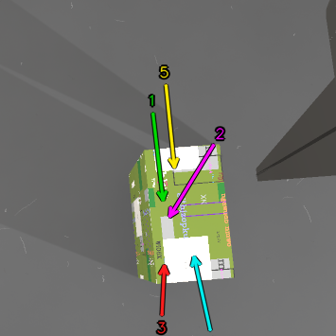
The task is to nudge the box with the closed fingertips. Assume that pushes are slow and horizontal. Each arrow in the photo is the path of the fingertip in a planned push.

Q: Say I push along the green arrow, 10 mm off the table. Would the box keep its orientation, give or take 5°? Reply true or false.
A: true
